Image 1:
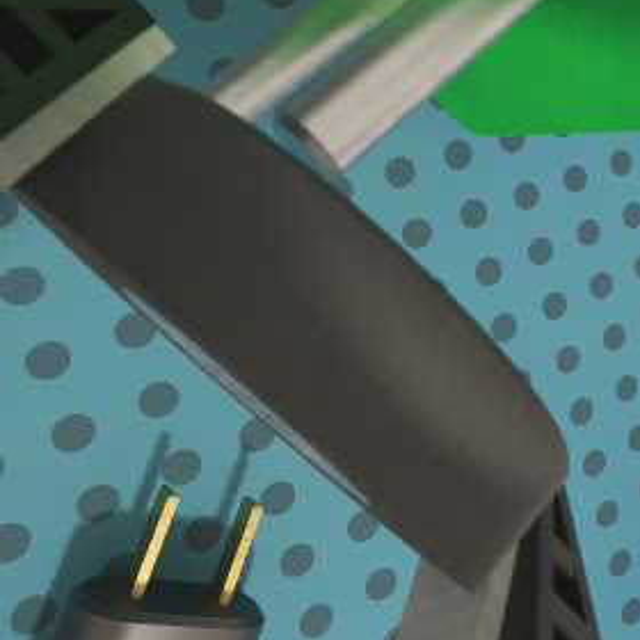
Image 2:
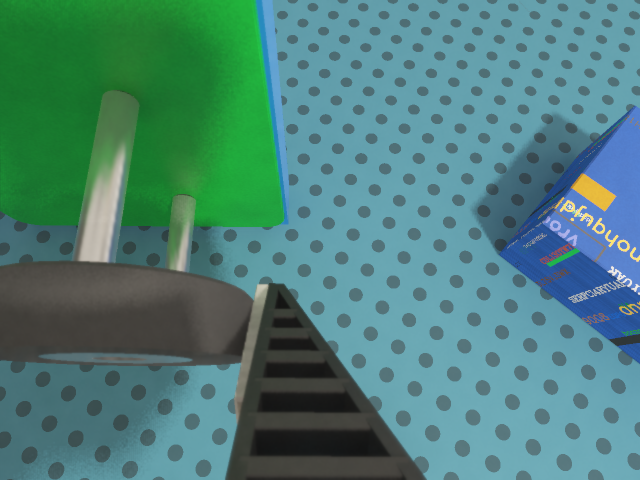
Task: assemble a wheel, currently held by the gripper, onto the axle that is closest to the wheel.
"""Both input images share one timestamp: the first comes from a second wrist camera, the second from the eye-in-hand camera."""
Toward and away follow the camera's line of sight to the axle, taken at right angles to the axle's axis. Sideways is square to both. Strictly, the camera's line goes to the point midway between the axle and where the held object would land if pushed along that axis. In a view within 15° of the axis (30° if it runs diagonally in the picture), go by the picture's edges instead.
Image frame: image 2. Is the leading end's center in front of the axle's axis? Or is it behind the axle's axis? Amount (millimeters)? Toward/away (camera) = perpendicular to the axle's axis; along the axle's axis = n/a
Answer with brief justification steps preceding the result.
Image 2: leading end at (128, 295), axle at (91, 275)
Image 1: leading end at (359, 290), axle at (298, 151)
Let g be the gap along the axis, d the offset away from image 2's camera, and s the offset to the right in image 2
s ≈ 7.2 mm
In image 2 it looks 2.9 mm out along the axis: 0.97 g + 0.23 d - 0.01 s = 2.9
In image 1 it looks 11.9 mm across the axis (down is positive): -0.59 d + 0.81 s = 11.9
Solving: g = 5.5 mm, d = -10.3 mm
=> in front, 10.3 mm

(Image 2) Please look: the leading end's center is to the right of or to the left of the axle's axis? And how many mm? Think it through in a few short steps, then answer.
Leading end at (128, 295), axle at (91, 275)
Gap along the axis ≈ 5.5 mm
Pushed straight on, it lands at (132, 267)
Its miss has a component of 39.5 px to the right
Scale that way ≈ 5.48 px/mm
Offset = 39.5 / 5.48 = 7.2 mm
=> right, 7.2 mm

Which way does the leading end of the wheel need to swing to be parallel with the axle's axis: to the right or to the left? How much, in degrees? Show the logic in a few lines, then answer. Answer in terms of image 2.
Leading end at (128, 295)
10 mm back along its center line: (121, 348)
If it were straight, that would be at (121, 348)
The difference has a component of 0.3 px to the right
At about 5.94 px/mm, that's 0.3 / 5.94 = 0.1 mm
Its back end leans asin(0.1 / 10) = 1° that way, so its leading end points to the left
=> right, 1 degree
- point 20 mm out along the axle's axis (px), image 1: (97, 320)
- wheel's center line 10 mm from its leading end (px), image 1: (266, 381)
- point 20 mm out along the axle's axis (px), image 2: (74, 375)
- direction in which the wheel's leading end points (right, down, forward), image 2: [0.00, -0.95, 0.32]
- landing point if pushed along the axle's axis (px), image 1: (406, 244)
